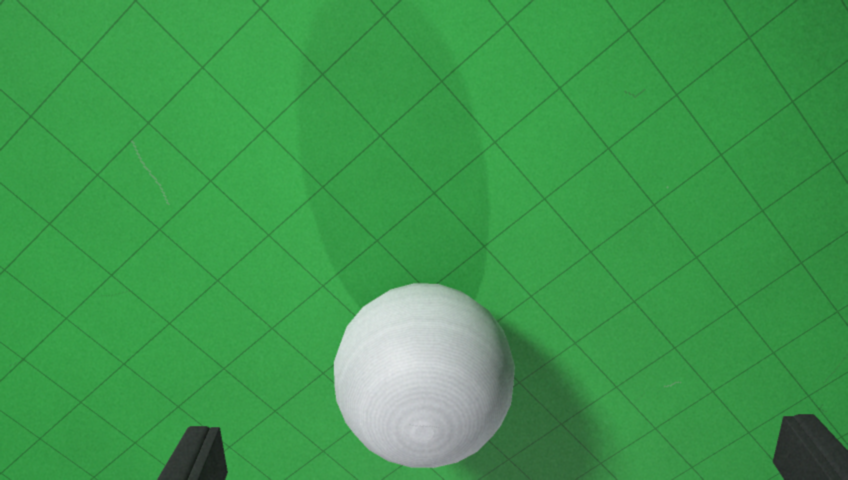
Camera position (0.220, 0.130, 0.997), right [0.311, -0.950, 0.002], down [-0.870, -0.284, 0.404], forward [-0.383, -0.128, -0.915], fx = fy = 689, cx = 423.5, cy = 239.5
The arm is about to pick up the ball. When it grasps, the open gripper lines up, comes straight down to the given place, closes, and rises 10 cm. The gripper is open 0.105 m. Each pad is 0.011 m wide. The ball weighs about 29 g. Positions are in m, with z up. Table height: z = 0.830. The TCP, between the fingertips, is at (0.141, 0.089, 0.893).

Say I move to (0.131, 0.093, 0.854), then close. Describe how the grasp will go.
It's held firmly, and lifts cleanly.

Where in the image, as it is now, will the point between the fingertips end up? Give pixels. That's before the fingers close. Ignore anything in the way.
(454, 362)

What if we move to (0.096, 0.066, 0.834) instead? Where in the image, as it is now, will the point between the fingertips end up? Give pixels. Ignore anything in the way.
(499, 441)

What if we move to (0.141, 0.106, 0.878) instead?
(413, 374)
